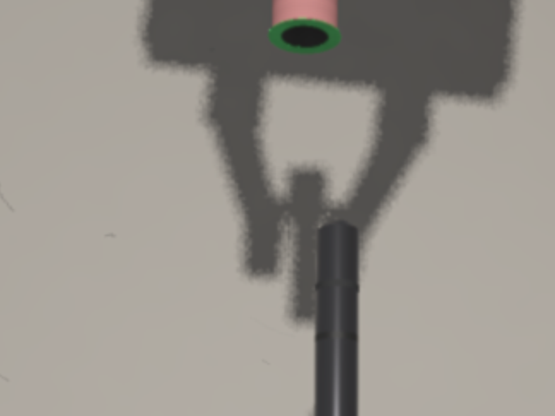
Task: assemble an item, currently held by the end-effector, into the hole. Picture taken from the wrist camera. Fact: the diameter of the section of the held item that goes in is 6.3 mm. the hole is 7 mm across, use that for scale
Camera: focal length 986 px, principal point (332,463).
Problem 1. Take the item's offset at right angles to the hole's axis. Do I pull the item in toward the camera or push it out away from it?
Pull it in toward the camera, 2 mm.
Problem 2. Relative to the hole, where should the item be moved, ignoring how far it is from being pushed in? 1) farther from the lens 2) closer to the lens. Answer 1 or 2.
2
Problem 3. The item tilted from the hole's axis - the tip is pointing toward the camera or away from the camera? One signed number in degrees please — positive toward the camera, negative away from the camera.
-4
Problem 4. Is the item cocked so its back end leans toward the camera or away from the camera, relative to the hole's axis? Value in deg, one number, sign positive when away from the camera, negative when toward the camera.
-4
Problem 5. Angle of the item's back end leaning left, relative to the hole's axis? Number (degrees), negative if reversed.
0
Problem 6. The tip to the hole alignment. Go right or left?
Left
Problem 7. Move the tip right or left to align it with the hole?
Left
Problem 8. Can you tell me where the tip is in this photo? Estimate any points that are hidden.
(337,225)
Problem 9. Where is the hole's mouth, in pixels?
(304,36)
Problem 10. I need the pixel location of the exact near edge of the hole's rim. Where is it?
(304,24)
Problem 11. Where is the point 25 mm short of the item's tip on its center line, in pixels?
(336,394)
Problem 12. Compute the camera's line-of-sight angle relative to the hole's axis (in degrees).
64°
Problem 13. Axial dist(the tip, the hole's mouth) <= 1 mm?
No
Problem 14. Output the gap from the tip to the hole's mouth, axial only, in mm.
27 mm
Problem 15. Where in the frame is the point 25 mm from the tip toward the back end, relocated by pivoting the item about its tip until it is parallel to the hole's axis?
(335,396)
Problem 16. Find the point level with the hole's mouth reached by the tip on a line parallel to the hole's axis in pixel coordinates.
(339,42)
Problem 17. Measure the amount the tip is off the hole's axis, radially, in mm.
5 mm
